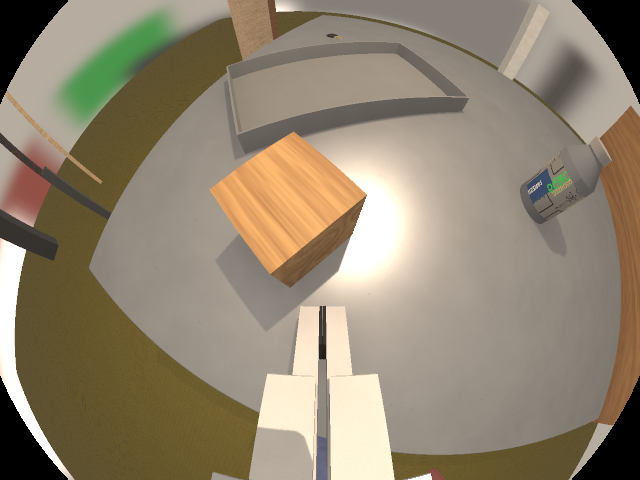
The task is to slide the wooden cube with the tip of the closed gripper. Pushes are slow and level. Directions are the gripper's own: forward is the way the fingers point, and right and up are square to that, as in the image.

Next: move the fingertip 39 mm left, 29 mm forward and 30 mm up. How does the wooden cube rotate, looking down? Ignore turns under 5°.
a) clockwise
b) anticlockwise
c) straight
a
